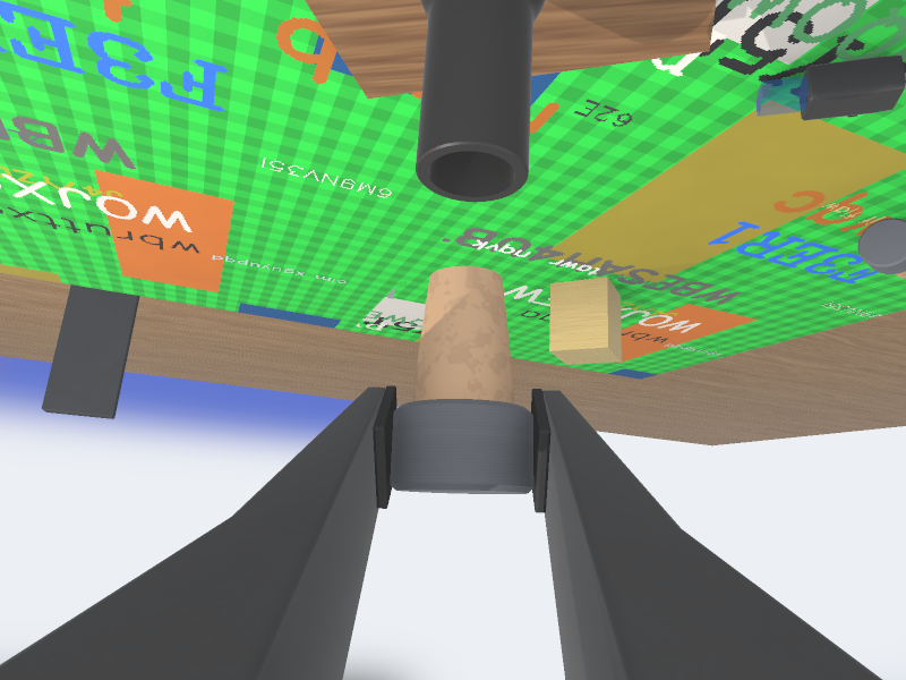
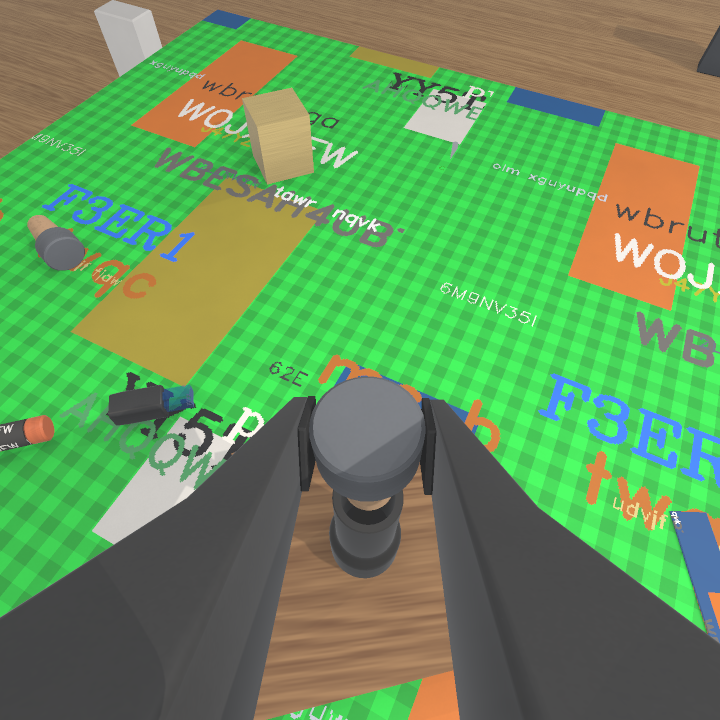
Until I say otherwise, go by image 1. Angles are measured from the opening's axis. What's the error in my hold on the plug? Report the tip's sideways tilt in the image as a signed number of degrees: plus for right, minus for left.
-2.0°

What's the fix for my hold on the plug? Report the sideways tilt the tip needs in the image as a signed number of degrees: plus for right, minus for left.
2.0°

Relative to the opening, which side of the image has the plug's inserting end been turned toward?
Left

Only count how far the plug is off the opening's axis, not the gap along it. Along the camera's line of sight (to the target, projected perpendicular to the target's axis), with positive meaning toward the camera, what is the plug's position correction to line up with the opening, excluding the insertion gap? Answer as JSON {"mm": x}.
{"mm": -4.8}

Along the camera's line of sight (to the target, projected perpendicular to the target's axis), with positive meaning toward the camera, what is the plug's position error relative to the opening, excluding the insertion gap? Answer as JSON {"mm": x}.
{"mm": 4.8}

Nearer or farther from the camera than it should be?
nearer
